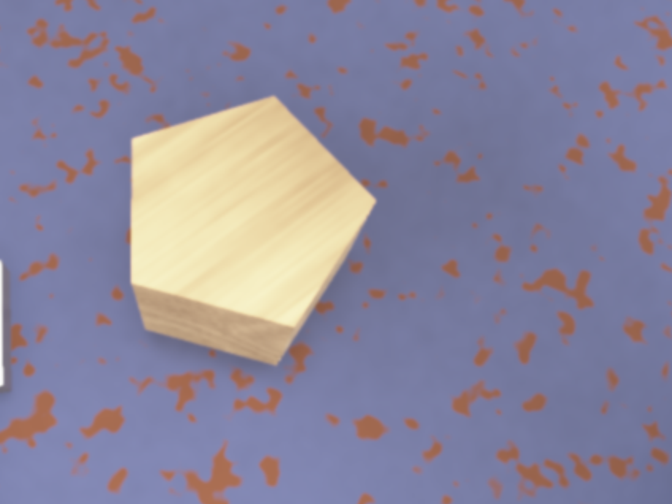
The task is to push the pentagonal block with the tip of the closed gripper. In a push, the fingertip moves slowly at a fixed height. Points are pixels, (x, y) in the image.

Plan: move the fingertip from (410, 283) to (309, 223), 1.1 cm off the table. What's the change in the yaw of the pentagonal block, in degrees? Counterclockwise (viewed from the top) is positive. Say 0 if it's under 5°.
24

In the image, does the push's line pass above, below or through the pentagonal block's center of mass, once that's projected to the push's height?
Above it

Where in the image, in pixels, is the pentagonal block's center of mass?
(237, 237)
